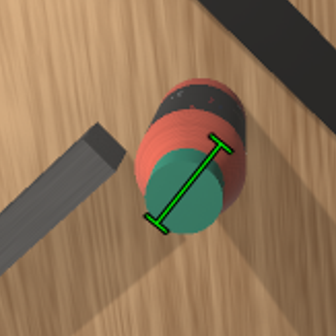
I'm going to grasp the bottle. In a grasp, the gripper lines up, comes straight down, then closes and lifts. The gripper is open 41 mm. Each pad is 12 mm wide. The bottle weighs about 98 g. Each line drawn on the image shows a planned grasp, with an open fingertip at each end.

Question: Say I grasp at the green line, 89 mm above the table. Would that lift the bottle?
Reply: Yes.
